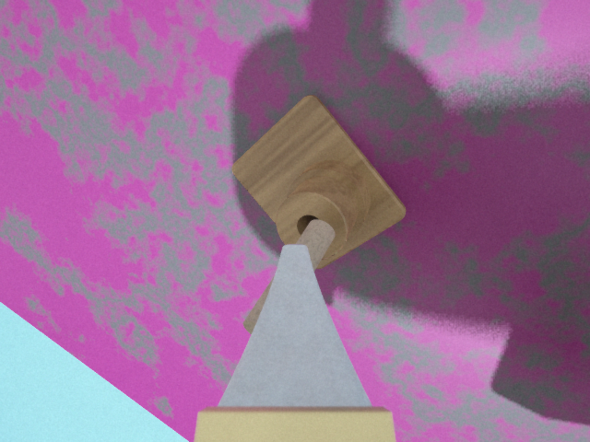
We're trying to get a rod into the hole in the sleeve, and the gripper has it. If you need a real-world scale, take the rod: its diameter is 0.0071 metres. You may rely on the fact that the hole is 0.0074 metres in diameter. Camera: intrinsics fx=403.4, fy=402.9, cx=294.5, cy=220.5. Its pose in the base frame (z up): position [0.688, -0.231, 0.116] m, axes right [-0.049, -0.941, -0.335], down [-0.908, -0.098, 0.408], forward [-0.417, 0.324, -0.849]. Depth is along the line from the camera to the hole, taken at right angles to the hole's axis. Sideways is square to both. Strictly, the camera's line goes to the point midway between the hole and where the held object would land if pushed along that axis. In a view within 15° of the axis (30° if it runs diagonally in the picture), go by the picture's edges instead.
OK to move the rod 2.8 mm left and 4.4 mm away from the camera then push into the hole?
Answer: No. Swing the rod's rear end 22 deg towards the camera, pivoting on its leading end. Then make that move, and slide it straight in.

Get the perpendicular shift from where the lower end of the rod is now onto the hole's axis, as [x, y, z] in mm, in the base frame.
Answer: [-2.2, 4.7, 0.0]

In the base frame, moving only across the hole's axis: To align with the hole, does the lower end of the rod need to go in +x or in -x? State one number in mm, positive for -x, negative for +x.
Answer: 2.2

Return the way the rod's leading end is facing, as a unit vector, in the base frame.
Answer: [0.34, -0.18, -0.92]

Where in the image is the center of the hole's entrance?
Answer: [310, 227]

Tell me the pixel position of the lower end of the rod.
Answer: [321, 230]

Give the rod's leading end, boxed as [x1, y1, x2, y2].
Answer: [309, 219, 335, 240]

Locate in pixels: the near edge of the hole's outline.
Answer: [317, 217]

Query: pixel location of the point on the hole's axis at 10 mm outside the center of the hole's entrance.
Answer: [297, 245]

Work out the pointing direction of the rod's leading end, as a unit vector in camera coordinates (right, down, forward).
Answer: [0.46, -0.66, 0.58]

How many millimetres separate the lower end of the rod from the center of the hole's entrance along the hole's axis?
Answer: 5.0 mm

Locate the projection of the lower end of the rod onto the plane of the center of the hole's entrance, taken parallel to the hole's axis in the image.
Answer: [327, 221]

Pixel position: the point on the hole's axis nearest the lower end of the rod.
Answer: [304, 236]

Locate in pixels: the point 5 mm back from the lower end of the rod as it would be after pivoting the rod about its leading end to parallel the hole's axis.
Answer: [316, 239]
